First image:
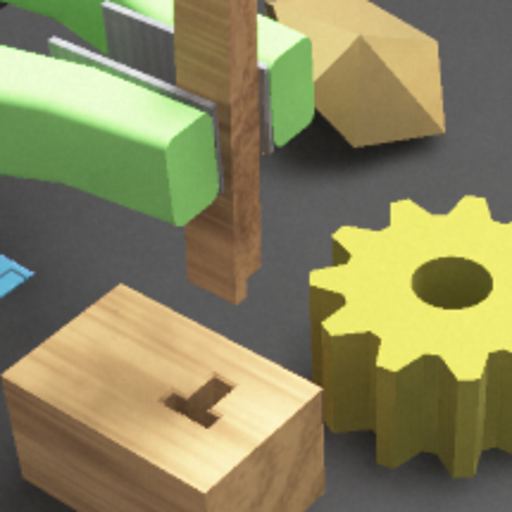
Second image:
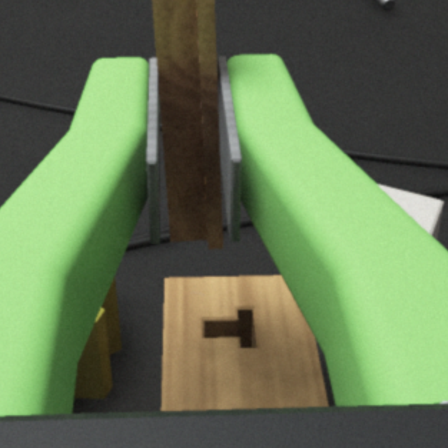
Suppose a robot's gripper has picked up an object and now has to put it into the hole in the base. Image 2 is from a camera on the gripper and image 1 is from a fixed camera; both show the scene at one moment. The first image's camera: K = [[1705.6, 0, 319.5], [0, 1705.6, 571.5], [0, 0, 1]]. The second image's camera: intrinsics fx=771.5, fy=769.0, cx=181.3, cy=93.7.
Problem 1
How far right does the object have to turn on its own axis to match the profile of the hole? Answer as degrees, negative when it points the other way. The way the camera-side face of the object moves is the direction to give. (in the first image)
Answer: -1
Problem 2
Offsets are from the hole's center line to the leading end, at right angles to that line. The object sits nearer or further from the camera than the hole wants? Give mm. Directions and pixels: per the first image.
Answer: Further, 2.8 mm.
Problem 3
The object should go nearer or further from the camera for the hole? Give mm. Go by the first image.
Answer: Nearer, 2.8 mm.
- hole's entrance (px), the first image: (204, 396)
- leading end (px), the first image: (231, 277)
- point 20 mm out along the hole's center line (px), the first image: (194, 301)
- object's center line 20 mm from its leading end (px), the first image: (227, 169)
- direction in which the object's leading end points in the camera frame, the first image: [-0.02, 0.66, 0.75]
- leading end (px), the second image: (196, 233)
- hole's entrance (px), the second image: (229, 326)
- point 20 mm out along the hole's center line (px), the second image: (229, 249)
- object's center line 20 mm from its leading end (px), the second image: (190, 142)
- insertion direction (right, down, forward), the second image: [0.03, 0.87, 0.49]
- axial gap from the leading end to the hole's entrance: 21.9 mm
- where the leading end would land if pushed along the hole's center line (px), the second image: (198, 318)
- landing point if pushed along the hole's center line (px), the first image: (239, 381)
